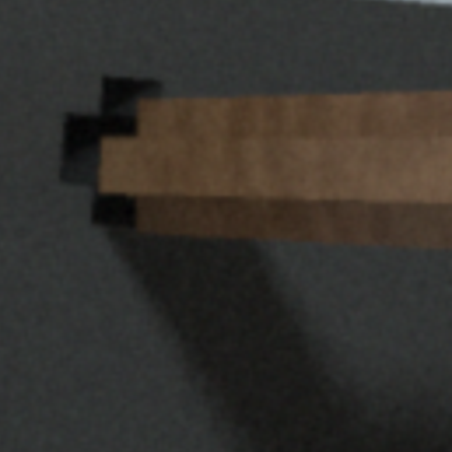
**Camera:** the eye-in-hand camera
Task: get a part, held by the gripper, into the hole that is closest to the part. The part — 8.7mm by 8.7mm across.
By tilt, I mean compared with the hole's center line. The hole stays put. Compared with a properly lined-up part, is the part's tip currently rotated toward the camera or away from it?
The tip is rotated 7° away from the camera.

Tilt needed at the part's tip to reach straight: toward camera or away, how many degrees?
Toward, 7°

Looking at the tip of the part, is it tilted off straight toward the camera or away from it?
Away

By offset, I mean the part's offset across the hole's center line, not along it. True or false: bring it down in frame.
False

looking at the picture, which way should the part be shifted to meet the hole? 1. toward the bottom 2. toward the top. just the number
2

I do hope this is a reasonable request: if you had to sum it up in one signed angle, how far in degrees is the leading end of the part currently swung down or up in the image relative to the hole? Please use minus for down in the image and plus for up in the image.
-3°

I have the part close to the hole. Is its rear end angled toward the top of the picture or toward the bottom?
Top

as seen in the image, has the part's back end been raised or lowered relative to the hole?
it's been raised.

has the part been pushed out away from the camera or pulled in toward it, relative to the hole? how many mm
pushed out away from the camera, 0.8 mm

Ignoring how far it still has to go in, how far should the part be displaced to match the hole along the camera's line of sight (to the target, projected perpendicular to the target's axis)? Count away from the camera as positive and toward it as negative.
-0.8 mm

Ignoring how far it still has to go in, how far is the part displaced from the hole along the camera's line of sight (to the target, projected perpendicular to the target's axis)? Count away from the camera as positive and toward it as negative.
+0.8 mm
